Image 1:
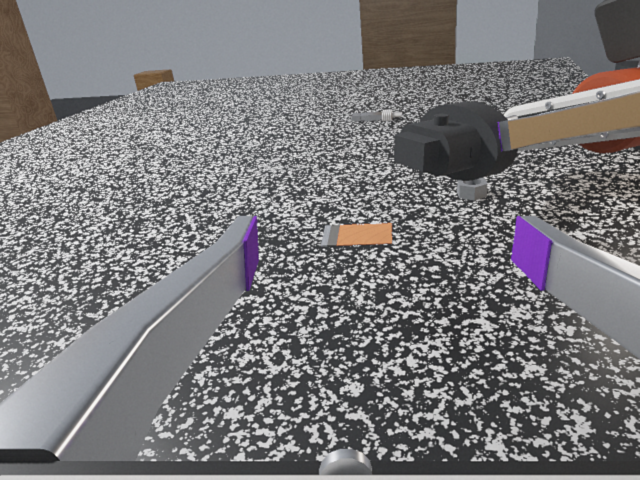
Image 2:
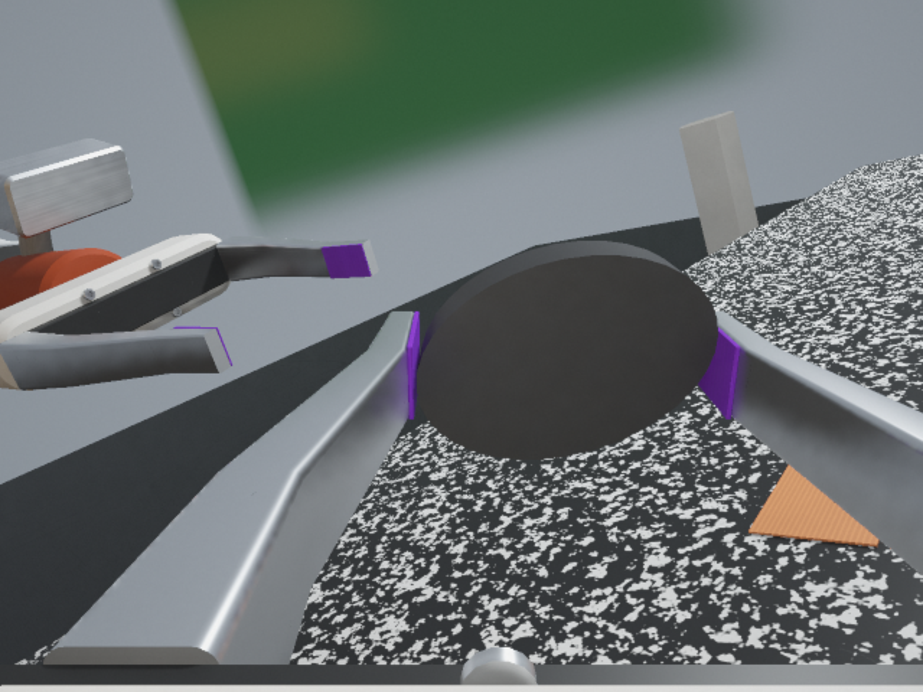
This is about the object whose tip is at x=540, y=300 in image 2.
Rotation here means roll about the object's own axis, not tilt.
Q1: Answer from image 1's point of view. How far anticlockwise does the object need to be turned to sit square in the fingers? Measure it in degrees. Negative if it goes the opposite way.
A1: 18

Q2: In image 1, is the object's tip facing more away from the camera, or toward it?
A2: toward

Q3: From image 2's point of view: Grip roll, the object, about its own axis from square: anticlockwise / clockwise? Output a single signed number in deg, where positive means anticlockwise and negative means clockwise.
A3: 18

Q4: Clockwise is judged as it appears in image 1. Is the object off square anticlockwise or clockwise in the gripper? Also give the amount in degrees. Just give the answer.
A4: 18° clockwise
